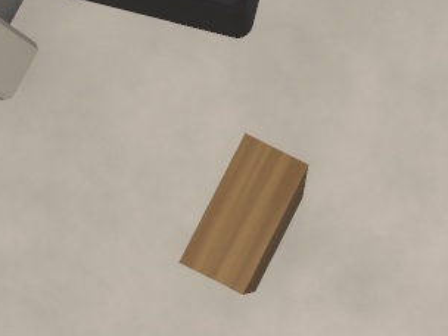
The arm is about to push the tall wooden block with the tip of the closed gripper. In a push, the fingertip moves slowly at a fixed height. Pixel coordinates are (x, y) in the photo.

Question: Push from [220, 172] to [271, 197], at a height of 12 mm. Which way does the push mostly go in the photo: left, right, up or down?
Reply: right

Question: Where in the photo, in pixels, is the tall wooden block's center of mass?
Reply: [251, 224]

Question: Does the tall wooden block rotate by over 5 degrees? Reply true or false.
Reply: true
